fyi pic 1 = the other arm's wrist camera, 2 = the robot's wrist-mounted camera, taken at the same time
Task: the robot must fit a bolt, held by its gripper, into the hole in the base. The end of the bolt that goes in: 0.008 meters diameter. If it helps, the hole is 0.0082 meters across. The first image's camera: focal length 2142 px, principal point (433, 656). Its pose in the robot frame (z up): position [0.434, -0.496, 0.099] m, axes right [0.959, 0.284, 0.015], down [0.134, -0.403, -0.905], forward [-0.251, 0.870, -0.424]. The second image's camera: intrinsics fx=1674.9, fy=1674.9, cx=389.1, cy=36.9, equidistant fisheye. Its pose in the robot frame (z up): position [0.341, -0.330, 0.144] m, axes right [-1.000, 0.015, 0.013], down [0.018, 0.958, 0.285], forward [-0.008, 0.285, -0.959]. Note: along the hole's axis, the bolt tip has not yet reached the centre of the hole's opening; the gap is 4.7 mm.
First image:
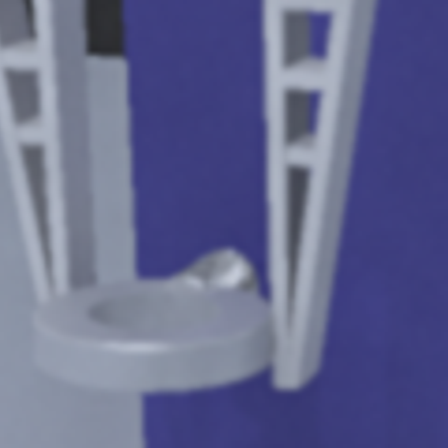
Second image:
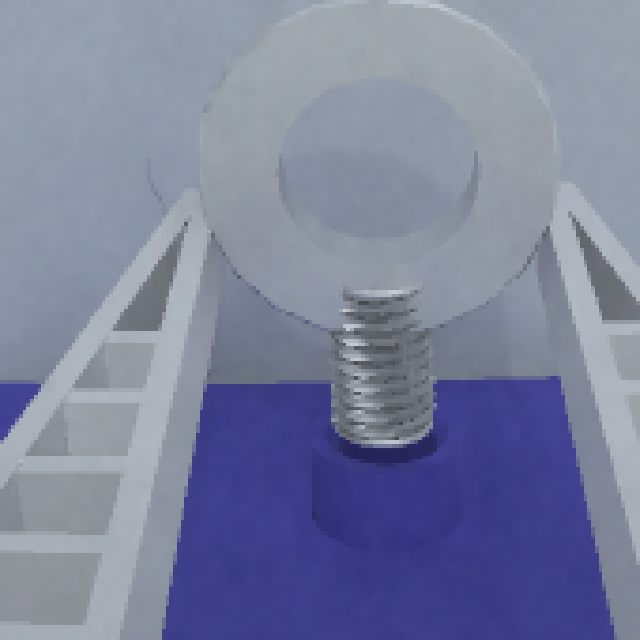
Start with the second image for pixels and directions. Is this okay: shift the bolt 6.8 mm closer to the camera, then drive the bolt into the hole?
Not yet. That move goes the wrong way. Move the bolt 6.8 mm farther from the camera. Then slide it straight in.
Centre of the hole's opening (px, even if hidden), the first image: (241, 327)
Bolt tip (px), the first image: (228, 282)
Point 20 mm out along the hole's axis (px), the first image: (177, 375)
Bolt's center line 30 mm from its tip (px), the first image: (123, 354)
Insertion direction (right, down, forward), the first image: [0.28, -0.40, 0.87]
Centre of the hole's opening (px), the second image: (386, 432)
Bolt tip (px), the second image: (383, 424)
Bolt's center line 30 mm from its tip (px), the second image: (376, 51)
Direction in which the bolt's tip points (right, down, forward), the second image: [0.01, 0.96, 0.28]
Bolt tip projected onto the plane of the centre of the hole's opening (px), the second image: (384, 475)
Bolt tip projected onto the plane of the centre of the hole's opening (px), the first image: (242, 272)
